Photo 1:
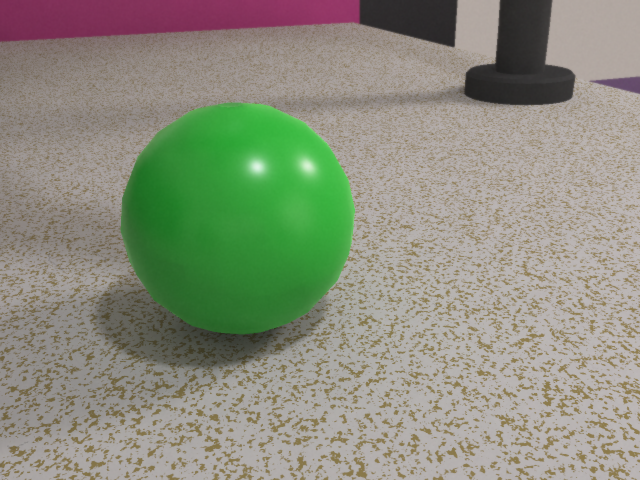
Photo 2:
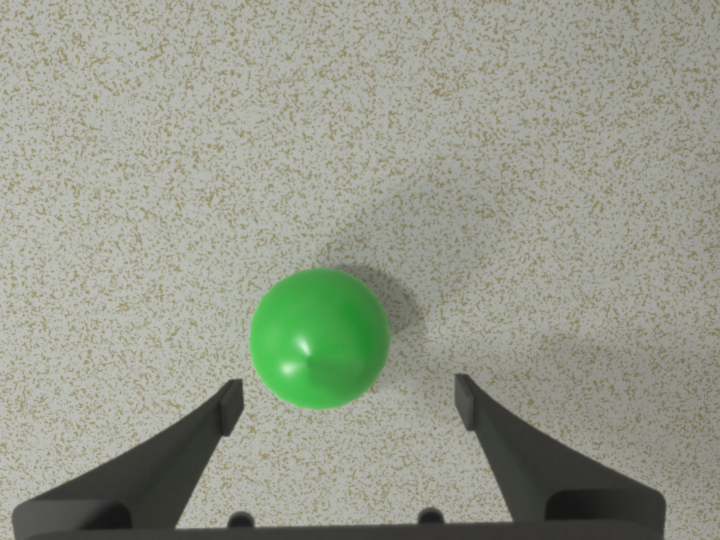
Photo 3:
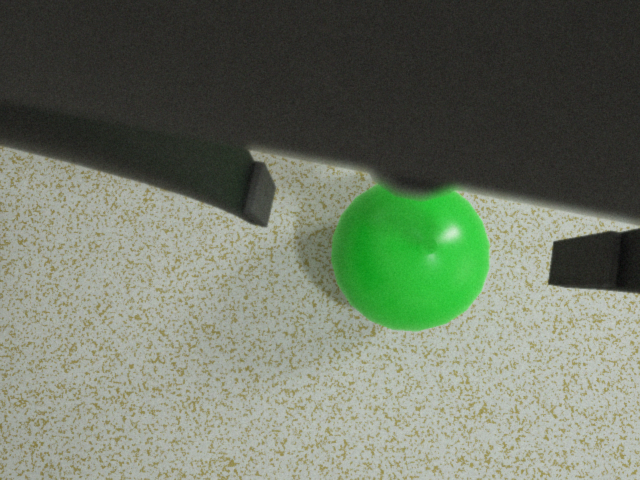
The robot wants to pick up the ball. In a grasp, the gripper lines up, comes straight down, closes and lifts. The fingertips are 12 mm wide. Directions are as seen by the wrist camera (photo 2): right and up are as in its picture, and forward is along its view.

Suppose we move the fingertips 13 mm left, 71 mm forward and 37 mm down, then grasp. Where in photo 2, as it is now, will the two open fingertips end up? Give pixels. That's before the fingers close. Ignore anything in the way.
(251, 431) and (399, 428)

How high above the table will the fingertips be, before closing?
51 mm

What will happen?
The fingers miss it, and close on air.

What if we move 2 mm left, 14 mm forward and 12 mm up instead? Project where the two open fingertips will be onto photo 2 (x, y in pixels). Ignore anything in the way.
(248, 352) and (442, 347)

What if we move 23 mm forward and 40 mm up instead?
(257, 277) and (442, 273)

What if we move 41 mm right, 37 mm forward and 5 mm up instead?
(360, 359) and (532, 355)

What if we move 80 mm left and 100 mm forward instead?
(143, 347) and (275, 344)

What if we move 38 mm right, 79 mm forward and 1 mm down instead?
(354, 355) and (498, 352)

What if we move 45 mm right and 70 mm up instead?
(372, 193) and (583, 188)

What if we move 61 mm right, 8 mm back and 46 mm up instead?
(419, 261) and (641, 255)
